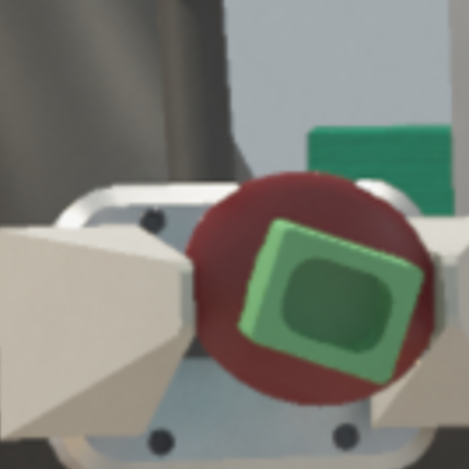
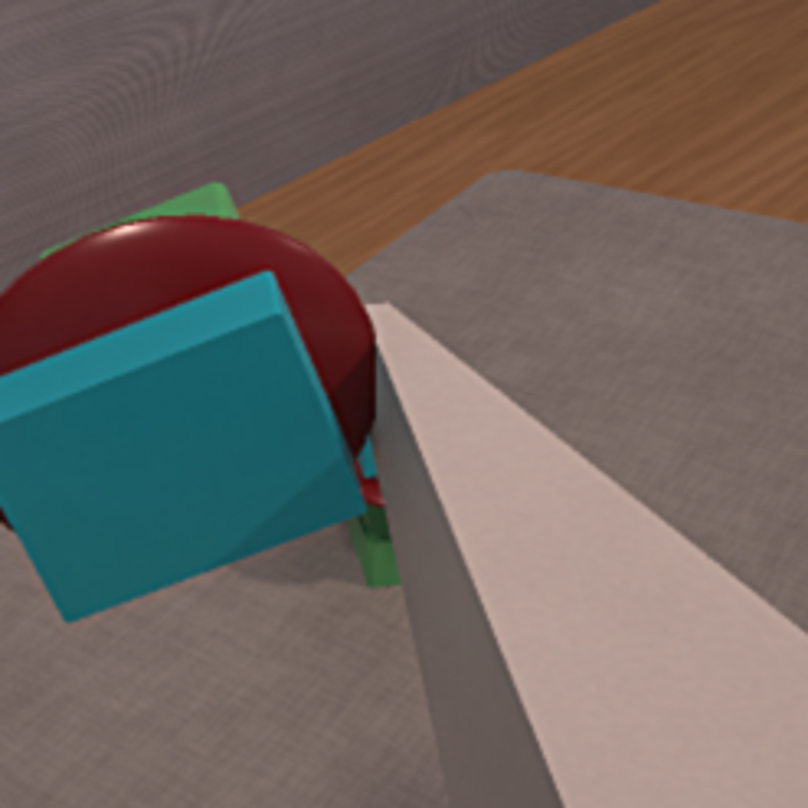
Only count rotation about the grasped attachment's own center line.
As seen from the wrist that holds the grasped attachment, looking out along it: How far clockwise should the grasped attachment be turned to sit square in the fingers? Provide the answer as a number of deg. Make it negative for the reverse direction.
19.3

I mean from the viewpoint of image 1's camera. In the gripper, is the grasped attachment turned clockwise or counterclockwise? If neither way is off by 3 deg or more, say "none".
Clockwise

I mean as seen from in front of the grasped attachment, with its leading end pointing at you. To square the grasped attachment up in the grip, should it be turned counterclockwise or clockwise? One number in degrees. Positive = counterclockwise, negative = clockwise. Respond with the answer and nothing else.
19.3

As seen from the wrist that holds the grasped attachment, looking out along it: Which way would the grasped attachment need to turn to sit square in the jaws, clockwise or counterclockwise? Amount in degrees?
Clockwise, 19.3 deg
